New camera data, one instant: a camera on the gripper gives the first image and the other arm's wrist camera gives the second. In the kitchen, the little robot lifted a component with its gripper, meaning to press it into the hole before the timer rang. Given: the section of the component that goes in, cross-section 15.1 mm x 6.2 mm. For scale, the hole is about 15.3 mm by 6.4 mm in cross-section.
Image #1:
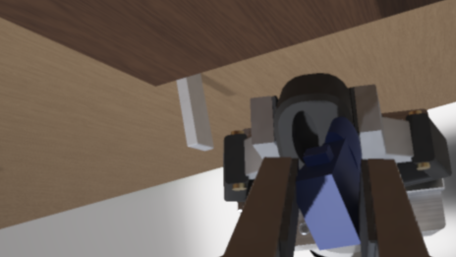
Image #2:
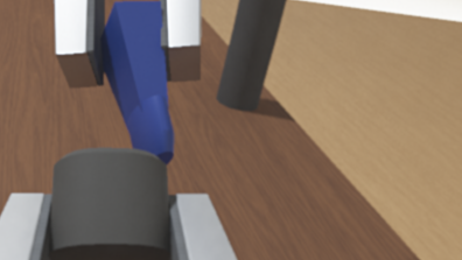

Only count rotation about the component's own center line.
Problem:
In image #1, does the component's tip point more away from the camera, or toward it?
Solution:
Away

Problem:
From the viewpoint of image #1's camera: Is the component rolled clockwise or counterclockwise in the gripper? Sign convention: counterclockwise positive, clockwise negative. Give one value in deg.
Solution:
+21

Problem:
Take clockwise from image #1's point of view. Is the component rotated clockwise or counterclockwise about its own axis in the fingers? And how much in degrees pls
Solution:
Counterclockwise, 21 degrees

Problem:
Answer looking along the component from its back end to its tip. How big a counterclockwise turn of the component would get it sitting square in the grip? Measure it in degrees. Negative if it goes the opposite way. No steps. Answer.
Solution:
-21

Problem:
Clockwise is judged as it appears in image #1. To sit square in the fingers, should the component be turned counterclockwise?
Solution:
No
